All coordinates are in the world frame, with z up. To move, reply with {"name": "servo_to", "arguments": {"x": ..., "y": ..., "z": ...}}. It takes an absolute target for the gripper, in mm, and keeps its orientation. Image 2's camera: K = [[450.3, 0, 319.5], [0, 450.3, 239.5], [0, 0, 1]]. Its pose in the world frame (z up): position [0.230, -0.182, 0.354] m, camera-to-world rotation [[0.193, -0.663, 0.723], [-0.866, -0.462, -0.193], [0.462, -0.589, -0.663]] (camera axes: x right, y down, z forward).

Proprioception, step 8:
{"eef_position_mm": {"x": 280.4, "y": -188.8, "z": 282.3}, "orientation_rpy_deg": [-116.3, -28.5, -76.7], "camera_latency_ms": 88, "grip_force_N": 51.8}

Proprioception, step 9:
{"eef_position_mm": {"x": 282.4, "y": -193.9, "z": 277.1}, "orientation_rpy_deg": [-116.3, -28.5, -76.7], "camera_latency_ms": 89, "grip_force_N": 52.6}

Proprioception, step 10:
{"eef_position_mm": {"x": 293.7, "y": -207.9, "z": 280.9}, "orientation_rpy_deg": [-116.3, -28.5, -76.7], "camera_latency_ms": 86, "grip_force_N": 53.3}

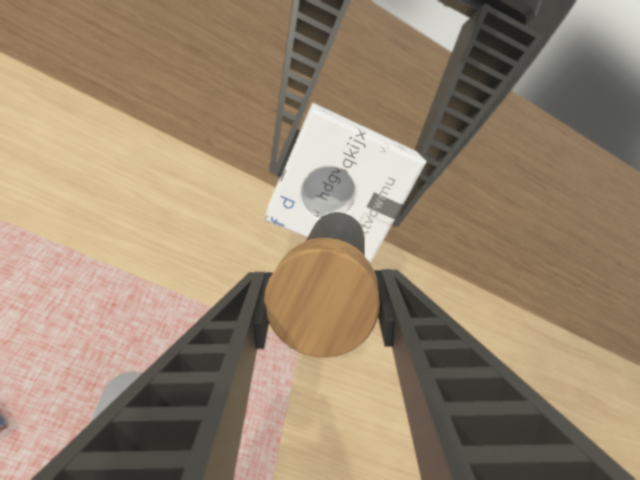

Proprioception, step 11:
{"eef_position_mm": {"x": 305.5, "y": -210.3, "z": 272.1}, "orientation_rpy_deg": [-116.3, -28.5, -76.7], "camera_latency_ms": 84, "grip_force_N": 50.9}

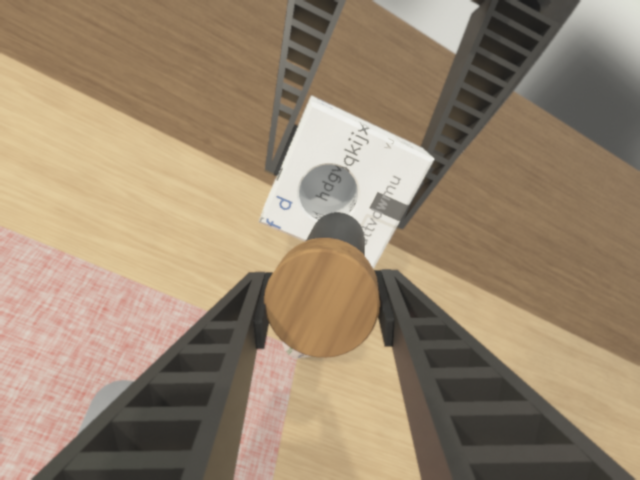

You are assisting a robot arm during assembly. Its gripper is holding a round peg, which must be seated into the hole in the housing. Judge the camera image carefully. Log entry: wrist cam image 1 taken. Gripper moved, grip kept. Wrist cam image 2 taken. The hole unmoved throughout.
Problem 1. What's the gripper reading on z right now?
272.1 mm
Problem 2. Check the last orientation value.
[-116.3, -28.5, -76.7]
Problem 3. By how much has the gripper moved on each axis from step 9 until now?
{"x": 23.1, "y": -16.4, "z": -5.0}
